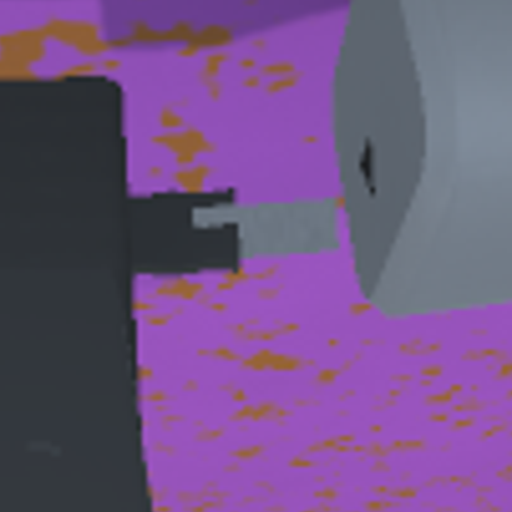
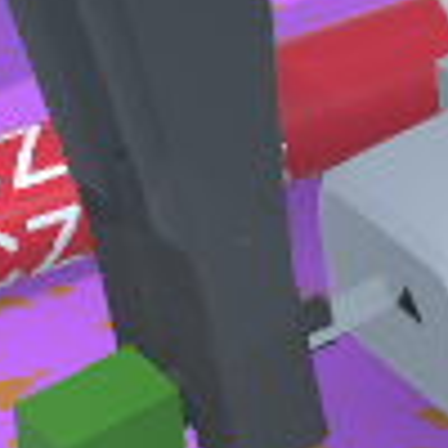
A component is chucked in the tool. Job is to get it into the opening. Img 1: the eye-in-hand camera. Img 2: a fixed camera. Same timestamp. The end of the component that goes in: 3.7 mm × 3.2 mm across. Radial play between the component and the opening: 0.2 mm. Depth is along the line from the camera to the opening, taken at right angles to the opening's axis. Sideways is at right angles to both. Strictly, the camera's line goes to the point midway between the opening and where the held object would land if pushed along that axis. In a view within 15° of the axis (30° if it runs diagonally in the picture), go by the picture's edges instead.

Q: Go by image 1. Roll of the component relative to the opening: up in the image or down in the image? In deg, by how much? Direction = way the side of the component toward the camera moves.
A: Can't tell exactly from this view: somewhere between 12° up and 19° down. A closer look or another angle would help.
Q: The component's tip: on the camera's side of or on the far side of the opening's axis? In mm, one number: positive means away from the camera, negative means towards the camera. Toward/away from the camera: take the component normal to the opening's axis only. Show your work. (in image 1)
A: Image 1: leading end at (334, 222), opening at (368, 165)
Image 2: leading end at (382, 288), opening at (409, 305)
Let g be the gap along the axis, d the offset away from image 1's camera, and s the offset downward in image 1
s ≈ 3.8 mm
In image 1 it looks 2.5 mm out along the axis: 0.98 g + 0.22 d = 2.5
In image 2 it looks -2.8 mm across the axis (down is positive): 0.95 d - 0.32 s = -2.8
Solving: g = 2.9 mm, d = -1.7 mm
Answer: -1.7
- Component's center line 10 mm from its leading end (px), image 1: (187, 232)
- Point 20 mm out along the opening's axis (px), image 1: (79, 182)
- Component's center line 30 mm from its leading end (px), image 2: (121, 426)
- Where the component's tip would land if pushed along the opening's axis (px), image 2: (407, 275)
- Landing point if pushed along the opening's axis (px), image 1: (376, 218)
